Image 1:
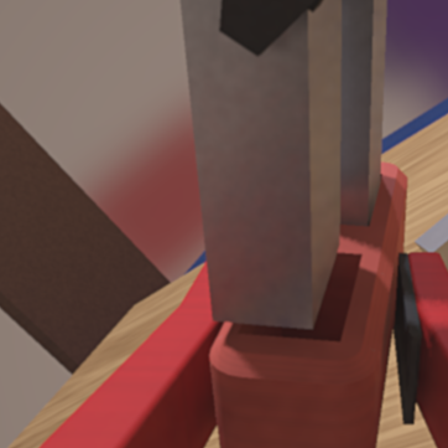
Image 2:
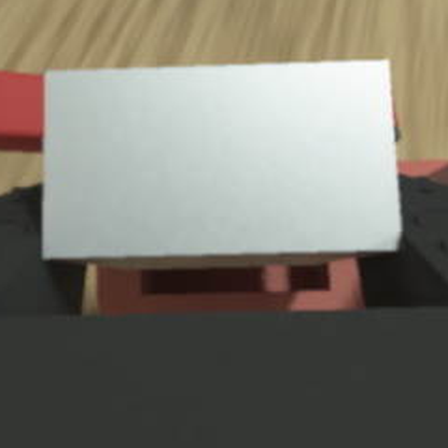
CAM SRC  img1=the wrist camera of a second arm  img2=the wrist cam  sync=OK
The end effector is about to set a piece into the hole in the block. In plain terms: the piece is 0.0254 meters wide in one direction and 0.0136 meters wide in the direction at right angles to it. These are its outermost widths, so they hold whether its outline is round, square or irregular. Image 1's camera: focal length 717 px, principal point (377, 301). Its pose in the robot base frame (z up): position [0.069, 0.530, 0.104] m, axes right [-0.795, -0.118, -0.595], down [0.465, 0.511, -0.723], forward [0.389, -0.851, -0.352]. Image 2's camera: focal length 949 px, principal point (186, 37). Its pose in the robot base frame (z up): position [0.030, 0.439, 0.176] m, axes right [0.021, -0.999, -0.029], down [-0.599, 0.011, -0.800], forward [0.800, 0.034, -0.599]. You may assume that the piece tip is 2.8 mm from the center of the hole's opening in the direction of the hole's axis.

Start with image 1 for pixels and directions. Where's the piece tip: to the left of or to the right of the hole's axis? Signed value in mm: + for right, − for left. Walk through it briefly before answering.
Leading end at (282, 278), hole at (306, 289)
Gap along the axis ≈ 2.8 mm
Pushed straight in, it lands at (283, 294)
Its miss has a component of 23.3 px left
Scale that way ≈ 6.65 px/mm
Offset = 23.3 / 6.65 = 3.5 mm
Answer: -3.5
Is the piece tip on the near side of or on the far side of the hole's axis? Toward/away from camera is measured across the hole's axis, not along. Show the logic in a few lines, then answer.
Leading end at (282, 278), hole at (306, 289)
Gap along the axis ≈ 2.8 mm
Pushed straight in, it lands at (283, 294)
Its miss has a component of 4.3 px to the near side
Scale that way ≈ 3.36 px/mm
Offset = 4.3 / 3.36 = 1.3 mm
Answer: Near side
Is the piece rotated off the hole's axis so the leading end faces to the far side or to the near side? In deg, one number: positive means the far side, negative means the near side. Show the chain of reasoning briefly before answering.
If it were straight, the piece would be seen about 61° from end-on
It's seen about 61° from end-on
Its rear end leans 61 - 61 = 0°
Answer: 0
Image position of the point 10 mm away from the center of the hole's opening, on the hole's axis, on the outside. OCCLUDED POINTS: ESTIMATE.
(304, 230)
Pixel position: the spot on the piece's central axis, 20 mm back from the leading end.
(277, 148)
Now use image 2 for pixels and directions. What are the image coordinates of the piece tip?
(219, 216)
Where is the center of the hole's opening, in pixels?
(234, 240)
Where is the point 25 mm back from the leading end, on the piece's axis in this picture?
(218, 201)
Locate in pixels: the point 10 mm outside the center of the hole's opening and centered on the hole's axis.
(235, 236)
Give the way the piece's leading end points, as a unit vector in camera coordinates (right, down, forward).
[0.03, 0.25, 0.97]
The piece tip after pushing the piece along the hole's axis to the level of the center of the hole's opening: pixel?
(219, 217)
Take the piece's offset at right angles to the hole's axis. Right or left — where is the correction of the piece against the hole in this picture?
Right
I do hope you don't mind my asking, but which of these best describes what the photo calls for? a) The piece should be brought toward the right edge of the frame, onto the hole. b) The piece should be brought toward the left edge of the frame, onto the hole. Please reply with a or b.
a
